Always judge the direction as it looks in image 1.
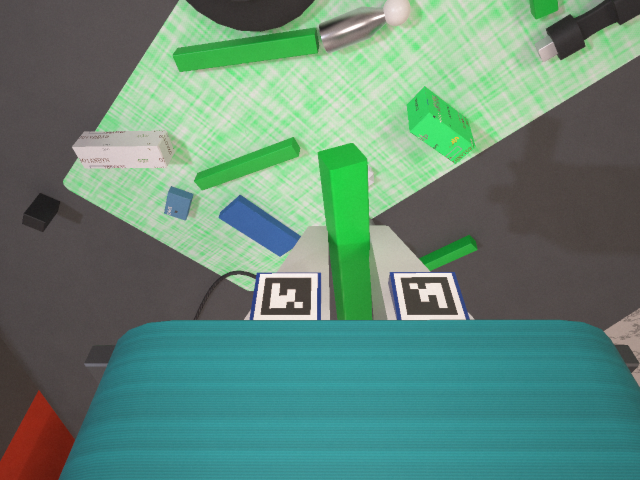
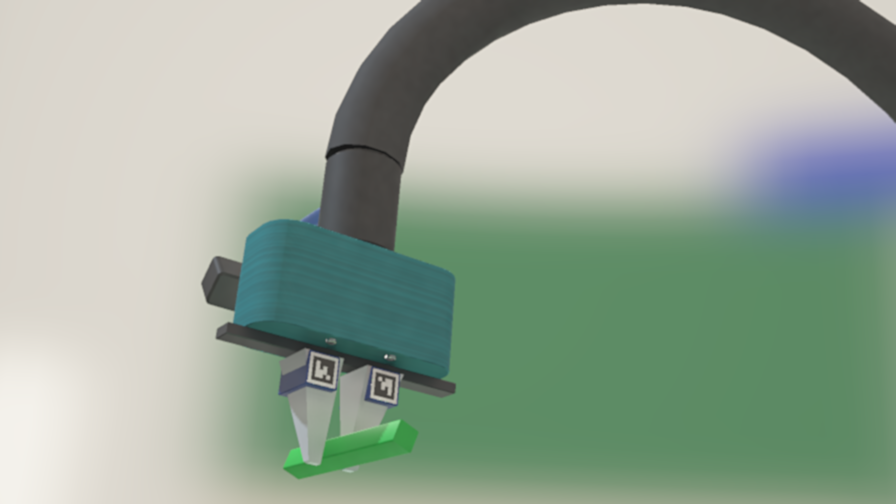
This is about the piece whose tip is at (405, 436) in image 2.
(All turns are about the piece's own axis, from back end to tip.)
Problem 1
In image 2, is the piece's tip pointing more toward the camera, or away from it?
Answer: toward
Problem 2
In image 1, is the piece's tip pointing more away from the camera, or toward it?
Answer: away
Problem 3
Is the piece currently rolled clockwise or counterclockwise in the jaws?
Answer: counterclockwise
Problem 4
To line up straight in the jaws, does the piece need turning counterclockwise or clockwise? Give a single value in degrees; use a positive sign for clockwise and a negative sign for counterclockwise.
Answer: +19
